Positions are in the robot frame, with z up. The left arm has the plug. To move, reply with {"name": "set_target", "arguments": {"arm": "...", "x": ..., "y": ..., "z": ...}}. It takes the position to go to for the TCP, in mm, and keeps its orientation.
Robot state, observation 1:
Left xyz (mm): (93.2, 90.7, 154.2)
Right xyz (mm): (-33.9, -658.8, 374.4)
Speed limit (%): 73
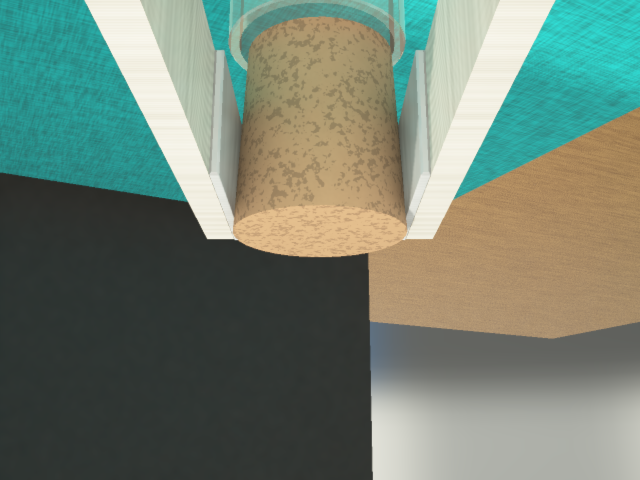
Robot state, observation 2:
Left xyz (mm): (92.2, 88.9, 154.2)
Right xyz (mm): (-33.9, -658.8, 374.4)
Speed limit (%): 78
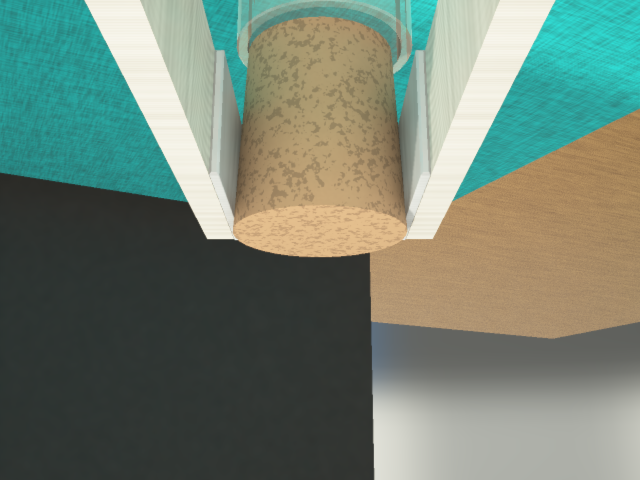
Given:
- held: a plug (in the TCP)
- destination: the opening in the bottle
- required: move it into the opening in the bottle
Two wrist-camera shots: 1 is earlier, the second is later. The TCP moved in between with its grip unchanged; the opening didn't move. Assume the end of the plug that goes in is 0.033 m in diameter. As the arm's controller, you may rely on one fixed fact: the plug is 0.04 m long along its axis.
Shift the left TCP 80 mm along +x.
{"name": "set_target", "arguments": {"arm": "left", "x": 172.2, "y": 88.9, "z": 154.2}}
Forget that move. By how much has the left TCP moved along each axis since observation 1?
(-1.0, -1.8, 0.0)
